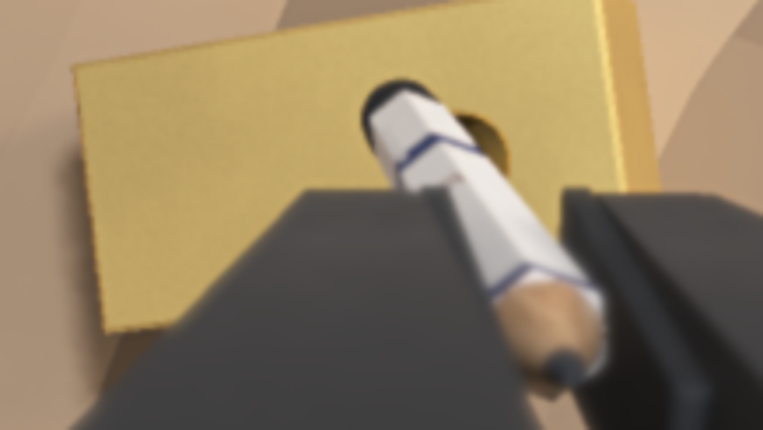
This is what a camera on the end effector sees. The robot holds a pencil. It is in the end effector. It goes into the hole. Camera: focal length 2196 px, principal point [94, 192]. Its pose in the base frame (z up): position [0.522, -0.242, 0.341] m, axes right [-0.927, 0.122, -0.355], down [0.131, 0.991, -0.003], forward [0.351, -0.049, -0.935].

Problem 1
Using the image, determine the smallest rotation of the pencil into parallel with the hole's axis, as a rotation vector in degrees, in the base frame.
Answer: [12, 16, 0]

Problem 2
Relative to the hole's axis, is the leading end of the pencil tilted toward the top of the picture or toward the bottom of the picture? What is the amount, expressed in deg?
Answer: Up, 10°

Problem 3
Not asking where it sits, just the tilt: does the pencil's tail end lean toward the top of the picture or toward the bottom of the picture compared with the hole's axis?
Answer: Down

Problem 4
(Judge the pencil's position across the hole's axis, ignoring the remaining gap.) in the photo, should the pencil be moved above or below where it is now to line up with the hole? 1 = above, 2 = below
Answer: 2

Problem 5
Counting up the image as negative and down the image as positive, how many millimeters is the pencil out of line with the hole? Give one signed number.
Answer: -3.9 mm

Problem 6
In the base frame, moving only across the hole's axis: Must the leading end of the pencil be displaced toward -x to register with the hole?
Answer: No

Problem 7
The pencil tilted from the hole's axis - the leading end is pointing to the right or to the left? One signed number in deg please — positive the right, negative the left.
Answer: -18

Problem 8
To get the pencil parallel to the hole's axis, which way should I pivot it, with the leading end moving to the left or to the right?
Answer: Right

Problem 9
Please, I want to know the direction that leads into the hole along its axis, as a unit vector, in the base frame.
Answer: [0.00, 0.00, -1.00]

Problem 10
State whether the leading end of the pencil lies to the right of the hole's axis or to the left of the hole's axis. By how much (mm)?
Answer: Right, 5.8 mm

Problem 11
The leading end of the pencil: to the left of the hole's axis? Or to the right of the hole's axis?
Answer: Right

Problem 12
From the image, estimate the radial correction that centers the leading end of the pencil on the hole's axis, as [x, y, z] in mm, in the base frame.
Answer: [6.2, 3.1, 0.0]

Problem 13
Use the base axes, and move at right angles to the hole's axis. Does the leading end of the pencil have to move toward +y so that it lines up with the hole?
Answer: Yes

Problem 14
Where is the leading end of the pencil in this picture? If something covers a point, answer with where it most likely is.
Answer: [399, 117]

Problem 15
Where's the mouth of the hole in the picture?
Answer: [459, 161]

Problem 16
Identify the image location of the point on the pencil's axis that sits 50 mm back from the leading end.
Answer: [451, 196]

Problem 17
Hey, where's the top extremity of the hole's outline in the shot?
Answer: [459, 114]

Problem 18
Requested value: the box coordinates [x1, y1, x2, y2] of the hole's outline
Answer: [412, 114, 507, 209]

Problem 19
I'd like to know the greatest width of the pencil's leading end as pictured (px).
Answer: 62 px

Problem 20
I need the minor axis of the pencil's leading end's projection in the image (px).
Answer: 60 px

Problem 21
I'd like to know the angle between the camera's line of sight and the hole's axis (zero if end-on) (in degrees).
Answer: 11°

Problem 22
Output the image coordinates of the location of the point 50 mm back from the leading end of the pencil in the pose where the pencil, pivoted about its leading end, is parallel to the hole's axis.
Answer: [272, 97]

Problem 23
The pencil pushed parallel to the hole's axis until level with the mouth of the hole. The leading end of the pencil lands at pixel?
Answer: [501, 133]
